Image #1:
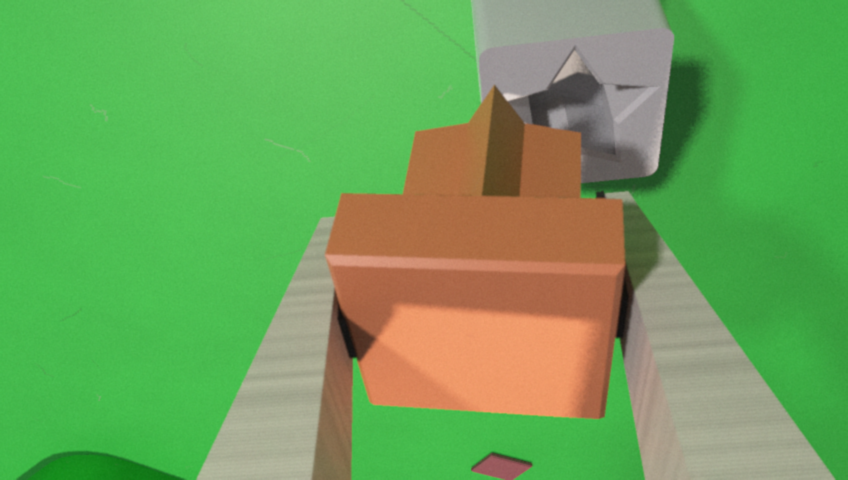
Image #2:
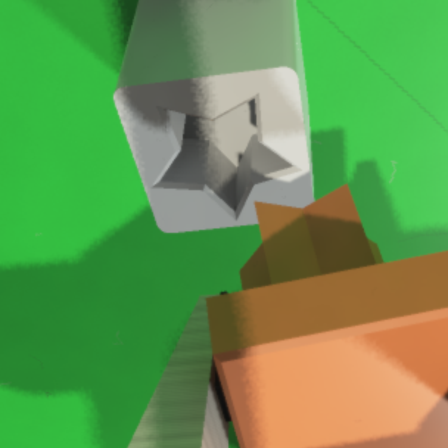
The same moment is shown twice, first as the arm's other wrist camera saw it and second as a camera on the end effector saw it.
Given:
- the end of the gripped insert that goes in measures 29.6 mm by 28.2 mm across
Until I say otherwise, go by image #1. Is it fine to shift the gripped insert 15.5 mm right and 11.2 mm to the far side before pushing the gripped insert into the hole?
Not yet. Tilt the gripped insert's rear end 9° right, pivoting on its leading end. Then make that move, and push it straight in.
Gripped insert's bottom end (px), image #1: (497, 151)
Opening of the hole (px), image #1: (574, 117)
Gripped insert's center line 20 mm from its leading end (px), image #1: (489, 233)
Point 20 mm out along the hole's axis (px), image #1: (589, 185)
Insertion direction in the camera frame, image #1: [-0.02, -0.75, 0.66]
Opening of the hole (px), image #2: (221, 158)
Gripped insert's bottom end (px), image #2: (306, 240)
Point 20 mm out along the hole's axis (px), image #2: (216, 220)
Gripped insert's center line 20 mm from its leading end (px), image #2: (325, 310)
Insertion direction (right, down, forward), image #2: [-0.02, -0.75, 0.66]
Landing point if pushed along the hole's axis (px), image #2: (303, 184)
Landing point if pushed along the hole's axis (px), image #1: (490, 89)
